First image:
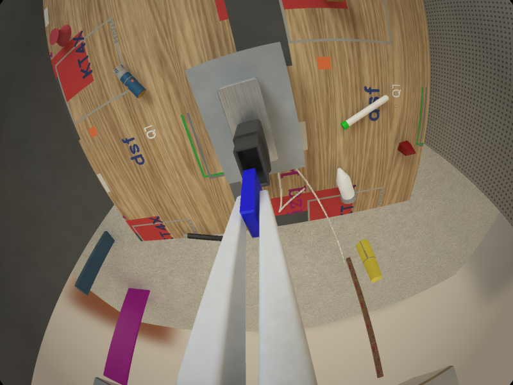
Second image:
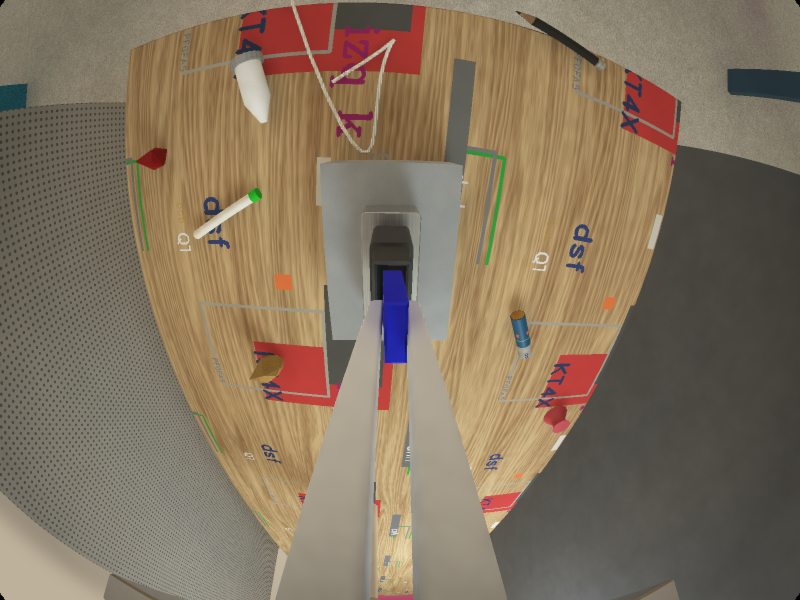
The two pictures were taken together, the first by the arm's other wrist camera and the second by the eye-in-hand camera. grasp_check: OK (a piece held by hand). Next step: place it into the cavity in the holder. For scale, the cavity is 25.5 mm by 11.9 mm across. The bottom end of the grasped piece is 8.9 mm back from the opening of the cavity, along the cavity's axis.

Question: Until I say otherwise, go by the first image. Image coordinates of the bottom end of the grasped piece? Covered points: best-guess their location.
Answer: (253, 182)
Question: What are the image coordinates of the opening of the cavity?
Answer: (252, 168)
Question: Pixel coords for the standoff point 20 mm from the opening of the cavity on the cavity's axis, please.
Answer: (251, 187)
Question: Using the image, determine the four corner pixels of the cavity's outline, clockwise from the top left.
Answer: (236, 153), (256, 148), (266, 183), (248, 187)
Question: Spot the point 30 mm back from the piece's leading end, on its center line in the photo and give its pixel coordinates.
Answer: (253, 221)
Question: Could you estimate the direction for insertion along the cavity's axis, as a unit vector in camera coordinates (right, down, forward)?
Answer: [0.00, -0.59, 0.81]
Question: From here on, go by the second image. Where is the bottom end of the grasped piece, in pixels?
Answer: (391, 295)
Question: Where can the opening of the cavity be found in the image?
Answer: (391, 294)
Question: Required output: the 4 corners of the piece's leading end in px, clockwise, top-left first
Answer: (385, 271), (399, 271), (398, 317), (385, 317)
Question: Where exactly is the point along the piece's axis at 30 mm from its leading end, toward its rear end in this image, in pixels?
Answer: (395, 331)
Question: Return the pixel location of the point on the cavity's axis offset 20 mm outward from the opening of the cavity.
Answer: (391, 319)
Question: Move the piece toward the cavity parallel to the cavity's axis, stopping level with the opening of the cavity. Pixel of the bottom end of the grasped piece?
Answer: (391, 285)
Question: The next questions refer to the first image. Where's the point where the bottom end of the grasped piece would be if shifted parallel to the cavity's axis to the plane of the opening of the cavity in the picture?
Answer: (254, 174)
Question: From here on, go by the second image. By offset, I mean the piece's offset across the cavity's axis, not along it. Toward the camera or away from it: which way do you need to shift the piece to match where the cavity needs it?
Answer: Away
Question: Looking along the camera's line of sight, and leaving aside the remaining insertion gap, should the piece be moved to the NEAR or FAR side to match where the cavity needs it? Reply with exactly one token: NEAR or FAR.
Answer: FAR
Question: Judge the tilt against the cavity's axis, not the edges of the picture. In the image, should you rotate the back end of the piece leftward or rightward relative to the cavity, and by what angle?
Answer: Leftward, 2°
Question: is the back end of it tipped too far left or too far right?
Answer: right
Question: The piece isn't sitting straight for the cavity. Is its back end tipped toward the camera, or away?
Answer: Toward
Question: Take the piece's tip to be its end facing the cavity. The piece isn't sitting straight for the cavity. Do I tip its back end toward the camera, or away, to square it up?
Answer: Away
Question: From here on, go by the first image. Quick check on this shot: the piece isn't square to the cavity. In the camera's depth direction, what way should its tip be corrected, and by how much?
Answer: Away from the camera, 6°
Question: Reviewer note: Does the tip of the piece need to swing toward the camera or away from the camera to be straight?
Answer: The tip needs to swing 6° away from the camera.
